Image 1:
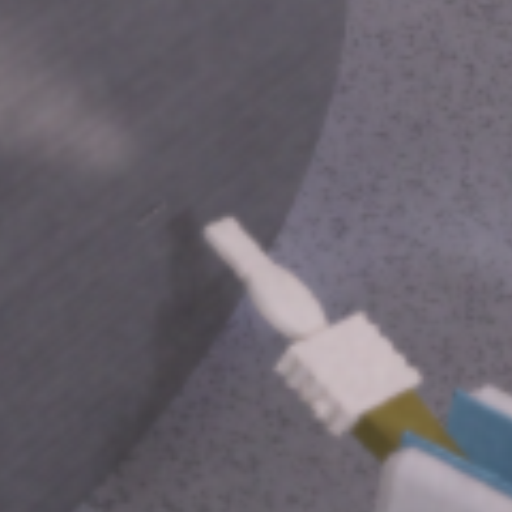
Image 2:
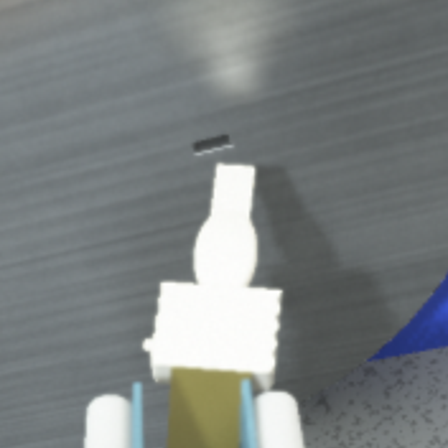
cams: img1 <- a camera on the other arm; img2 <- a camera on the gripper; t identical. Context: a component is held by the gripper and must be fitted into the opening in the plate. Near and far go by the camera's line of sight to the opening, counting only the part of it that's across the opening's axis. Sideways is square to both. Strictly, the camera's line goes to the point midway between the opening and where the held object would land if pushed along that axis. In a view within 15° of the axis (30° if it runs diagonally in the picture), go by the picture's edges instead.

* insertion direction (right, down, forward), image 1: [-0.68, -0.50, 0.54]
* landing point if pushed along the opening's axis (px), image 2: (236, 131)
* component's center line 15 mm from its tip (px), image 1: (304, 324)
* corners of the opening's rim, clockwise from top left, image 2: (191, 143), (228, 134), (231, 145), (195, 154)
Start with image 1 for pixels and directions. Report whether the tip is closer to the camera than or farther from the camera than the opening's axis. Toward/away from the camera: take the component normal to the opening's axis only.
farther
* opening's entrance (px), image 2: (211, 144)
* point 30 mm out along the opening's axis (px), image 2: (204, 327)
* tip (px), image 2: (235, 169)
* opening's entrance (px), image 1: (151, 211)
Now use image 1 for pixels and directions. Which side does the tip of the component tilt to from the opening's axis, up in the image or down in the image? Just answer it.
up
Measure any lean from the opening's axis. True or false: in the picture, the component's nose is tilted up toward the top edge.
True
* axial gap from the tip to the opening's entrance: 7.0 mm
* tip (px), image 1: (216, 225)
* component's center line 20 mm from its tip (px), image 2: (218, 318)
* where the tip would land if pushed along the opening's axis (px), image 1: (170, 191)
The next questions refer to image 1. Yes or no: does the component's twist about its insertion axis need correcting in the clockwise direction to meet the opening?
No
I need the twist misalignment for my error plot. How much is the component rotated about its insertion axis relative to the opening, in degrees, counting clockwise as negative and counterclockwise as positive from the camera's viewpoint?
-17°
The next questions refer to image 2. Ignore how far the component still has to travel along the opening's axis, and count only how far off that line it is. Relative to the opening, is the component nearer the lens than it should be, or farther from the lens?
Nearer
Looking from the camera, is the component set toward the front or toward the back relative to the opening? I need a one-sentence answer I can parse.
It is set toward the front.
